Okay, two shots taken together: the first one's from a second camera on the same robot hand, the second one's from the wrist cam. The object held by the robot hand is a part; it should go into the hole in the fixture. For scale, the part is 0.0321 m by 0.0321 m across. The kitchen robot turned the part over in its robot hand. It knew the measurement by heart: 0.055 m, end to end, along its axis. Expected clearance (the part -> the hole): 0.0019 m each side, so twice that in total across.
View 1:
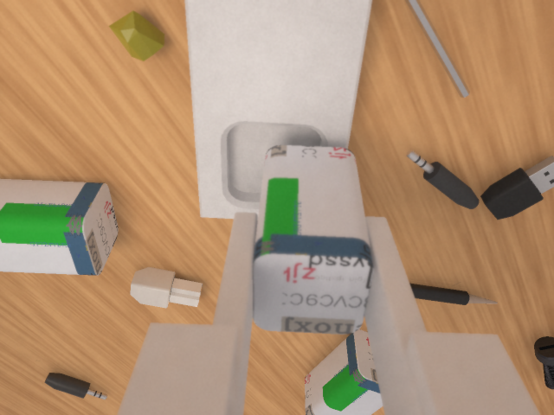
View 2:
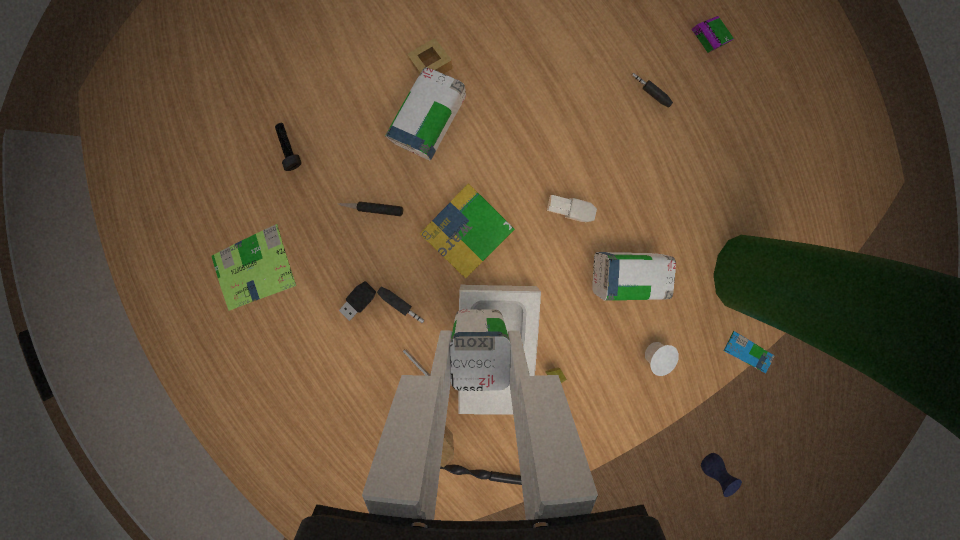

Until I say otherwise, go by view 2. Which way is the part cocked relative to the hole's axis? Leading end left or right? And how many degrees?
Left, 0.8 degrees

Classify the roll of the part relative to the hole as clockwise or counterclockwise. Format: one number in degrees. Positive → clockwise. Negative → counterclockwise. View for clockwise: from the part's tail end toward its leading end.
-1.4
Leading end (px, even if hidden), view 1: [308, 183]
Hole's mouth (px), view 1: [273, 169]
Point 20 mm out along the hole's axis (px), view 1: [271, 200]
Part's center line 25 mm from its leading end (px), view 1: [308, 227]
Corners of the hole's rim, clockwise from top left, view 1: [225, 124], [324, 130], [314, 208], [227, 203]
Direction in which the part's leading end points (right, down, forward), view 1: [0.04, -0.63, 0.78]
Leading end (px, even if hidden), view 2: [478, 332]
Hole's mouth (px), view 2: [497, 327]
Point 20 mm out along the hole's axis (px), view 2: [499, 337]
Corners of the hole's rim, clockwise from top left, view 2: [472, 302], [524, 303], [521, 351], [472, 350]
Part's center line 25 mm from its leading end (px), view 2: [479, 344]
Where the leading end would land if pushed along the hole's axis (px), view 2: [478, 328]
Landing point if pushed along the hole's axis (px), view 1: [307, 170]
